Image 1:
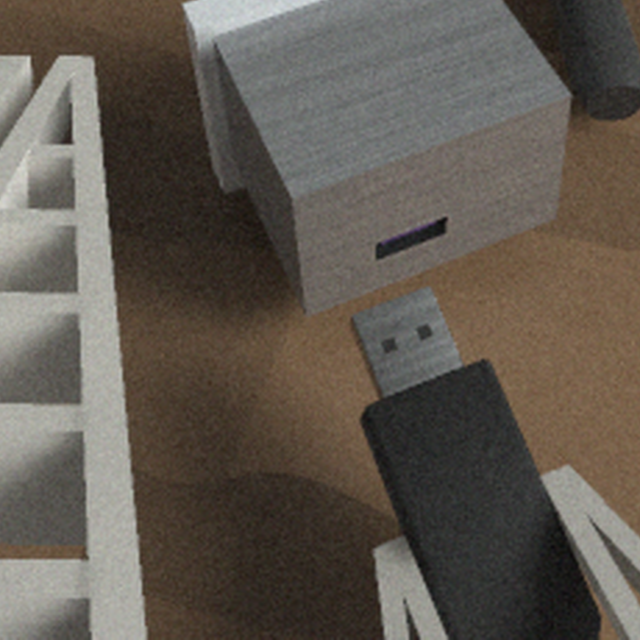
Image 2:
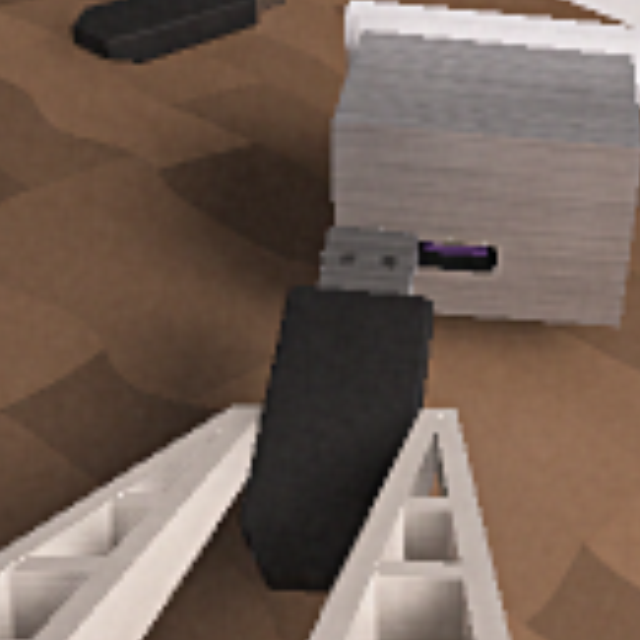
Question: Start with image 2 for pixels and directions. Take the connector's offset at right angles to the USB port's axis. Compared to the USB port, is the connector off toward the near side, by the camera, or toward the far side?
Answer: Toward the near side, 10.3 mm.
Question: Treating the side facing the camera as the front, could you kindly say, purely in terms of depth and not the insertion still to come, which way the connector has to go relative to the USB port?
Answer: Toward the back
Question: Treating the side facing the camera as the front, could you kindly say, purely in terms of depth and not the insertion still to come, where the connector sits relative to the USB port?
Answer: In front of it
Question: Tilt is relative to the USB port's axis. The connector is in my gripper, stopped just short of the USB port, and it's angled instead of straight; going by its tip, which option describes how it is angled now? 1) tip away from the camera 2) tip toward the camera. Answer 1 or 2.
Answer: 2
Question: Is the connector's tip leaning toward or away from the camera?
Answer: It's leaning toward the camera.
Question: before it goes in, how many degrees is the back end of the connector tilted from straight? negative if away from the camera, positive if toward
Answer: -18°
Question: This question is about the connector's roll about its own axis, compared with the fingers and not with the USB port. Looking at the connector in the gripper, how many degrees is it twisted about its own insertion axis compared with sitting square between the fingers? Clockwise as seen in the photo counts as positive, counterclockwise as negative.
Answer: 7°
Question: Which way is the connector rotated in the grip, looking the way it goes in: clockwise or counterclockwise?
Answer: clockwise
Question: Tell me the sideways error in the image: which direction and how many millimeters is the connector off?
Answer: Left, 12.0 mm
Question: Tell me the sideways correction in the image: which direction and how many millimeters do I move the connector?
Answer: Right, 12.0 mm
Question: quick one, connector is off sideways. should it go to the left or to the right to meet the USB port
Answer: to the right
